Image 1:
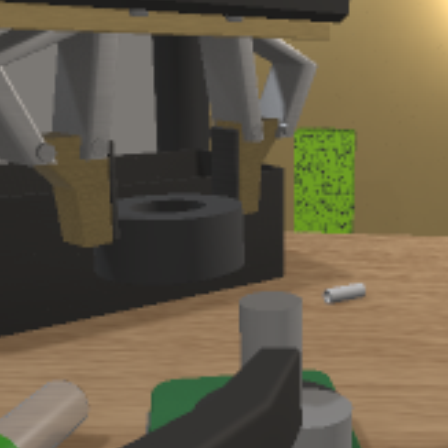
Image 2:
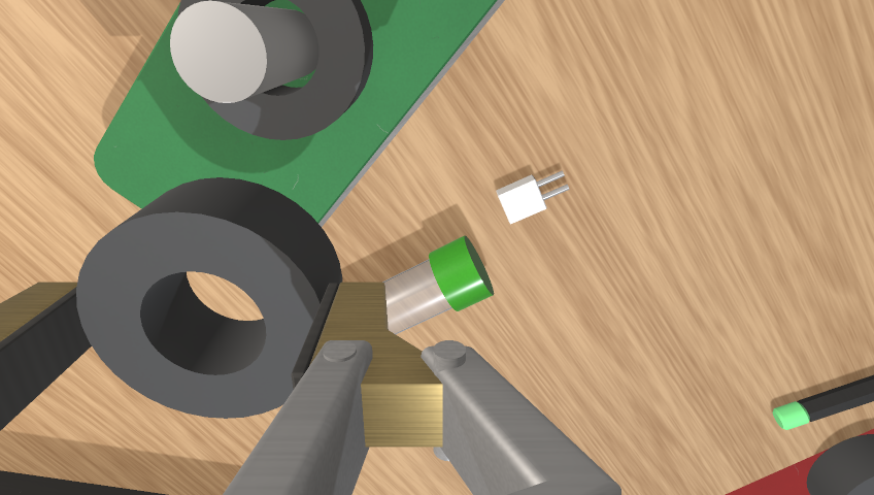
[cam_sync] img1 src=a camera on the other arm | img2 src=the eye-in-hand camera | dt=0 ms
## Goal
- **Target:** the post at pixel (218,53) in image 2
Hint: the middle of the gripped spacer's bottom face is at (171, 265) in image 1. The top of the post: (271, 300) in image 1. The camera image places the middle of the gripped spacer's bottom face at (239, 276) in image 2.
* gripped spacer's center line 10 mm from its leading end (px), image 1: (169, 234)
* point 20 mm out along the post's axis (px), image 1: (270, 230)
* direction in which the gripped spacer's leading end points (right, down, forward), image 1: [-0.01, 0.97, 0.23]
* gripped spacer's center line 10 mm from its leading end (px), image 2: (221, 301)
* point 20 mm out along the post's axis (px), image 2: (165, 60)
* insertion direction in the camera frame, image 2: [0.00, -0.41, 0.91]
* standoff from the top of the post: 1 mm
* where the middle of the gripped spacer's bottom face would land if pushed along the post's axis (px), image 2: (240, 274)
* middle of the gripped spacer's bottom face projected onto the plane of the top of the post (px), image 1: (172, 268)
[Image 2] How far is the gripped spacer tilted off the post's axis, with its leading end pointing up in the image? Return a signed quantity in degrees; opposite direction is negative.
2
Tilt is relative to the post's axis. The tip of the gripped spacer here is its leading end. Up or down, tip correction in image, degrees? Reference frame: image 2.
Down 2°
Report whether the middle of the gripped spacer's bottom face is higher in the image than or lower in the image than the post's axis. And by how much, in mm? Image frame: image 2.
44 mm lower
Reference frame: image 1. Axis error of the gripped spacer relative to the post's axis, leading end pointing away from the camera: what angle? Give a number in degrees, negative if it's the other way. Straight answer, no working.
-2
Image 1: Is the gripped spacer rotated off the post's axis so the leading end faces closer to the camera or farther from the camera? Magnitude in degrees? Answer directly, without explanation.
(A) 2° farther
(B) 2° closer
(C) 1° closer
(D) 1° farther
B
